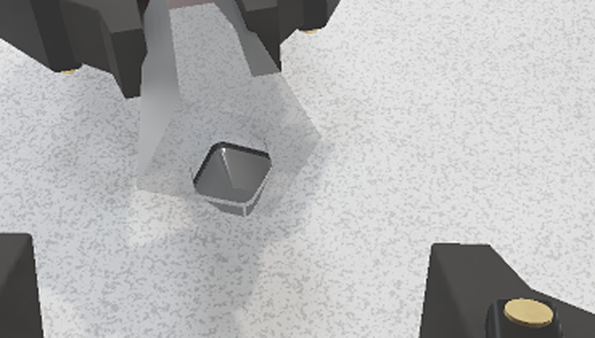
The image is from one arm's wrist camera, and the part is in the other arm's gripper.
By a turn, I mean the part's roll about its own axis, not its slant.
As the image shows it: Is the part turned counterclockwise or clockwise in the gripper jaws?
clockwise
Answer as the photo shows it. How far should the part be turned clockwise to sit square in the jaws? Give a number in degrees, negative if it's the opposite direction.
-30
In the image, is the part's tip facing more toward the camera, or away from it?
toward
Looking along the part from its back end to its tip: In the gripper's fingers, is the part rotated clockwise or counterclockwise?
counterclockwise
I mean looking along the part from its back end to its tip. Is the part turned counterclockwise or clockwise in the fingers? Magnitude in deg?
counterclockwise, 30°
